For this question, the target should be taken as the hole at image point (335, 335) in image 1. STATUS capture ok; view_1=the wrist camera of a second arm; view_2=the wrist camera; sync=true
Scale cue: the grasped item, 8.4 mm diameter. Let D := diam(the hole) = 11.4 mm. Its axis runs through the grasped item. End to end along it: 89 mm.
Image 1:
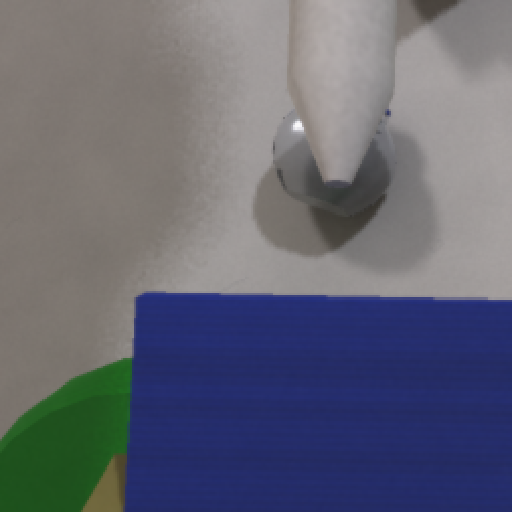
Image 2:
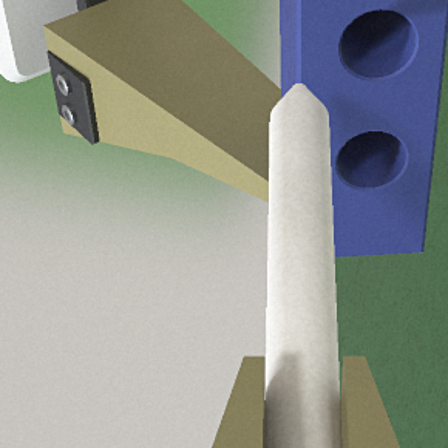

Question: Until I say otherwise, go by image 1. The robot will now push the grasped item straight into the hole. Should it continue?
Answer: Not yet. Tilt the grasped item's back end 4° further from the camera, pivoting on its tip. Shift the grasped item 13 mm further from the camera. Then slide it straight in.
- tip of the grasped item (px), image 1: (337, 184)
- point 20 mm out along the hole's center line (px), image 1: (342, 112)
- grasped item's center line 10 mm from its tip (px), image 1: (341, 58)
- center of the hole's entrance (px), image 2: (378, 46)
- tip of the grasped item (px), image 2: (299, 89)
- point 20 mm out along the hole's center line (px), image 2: (396, 124)
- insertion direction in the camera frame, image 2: [-0.05, -0.76, 0.65]
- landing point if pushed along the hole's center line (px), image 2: (294, 56)
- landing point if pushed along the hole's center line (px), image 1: (334, 292)

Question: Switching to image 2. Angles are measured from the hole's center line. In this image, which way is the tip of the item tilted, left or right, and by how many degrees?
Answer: Right, 4 degrees
